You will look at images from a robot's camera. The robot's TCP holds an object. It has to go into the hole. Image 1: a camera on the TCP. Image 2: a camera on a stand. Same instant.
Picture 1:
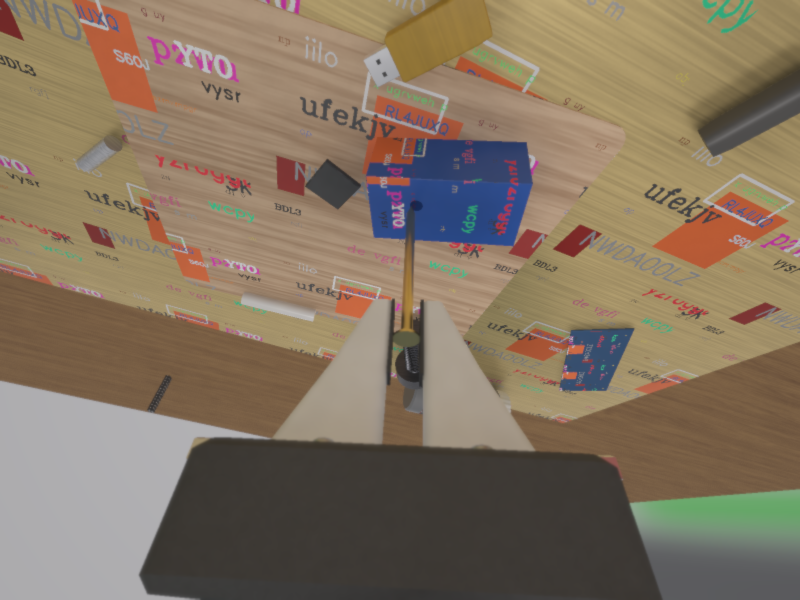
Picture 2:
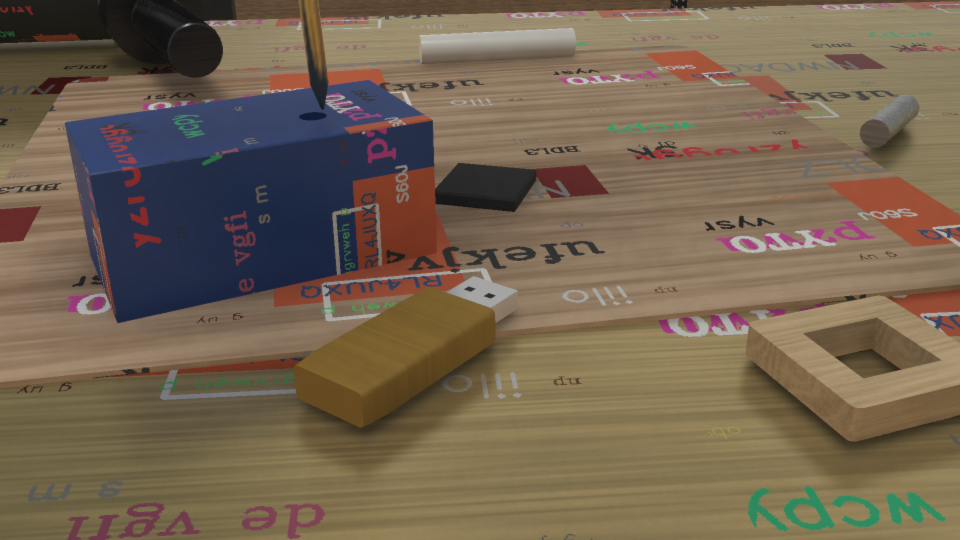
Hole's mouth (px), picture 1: [416, 205]
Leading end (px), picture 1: [411, 206]
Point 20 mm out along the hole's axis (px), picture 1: [412, 234]
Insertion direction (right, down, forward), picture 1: [0.12, -0.80, 0.58]
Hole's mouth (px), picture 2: [312, 116]
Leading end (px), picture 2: [322, 109]
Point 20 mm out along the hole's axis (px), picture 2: [305, 29]
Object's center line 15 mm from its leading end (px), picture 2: [314, 46]
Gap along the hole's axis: 1.4 mm
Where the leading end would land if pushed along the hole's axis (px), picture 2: [323, 115]
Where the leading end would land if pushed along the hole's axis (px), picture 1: [411, 204]
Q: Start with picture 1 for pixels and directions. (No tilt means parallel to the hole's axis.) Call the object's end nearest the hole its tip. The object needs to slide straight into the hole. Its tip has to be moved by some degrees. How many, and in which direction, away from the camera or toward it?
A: 6 degrees, toward the camera.
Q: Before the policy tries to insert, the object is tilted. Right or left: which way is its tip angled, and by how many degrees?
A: Left, 4 degrees
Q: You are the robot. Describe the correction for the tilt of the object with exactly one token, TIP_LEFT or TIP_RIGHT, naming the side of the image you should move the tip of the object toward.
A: TIP_RIGHT
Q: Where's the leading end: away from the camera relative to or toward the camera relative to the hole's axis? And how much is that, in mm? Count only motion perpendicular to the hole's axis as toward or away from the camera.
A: Toward, 0.2 mm
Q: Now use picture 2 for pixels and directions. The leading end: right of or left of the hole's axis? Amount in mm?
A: Right, 2.4 mm
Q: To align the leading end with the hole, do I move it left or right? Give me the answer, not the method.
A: Left
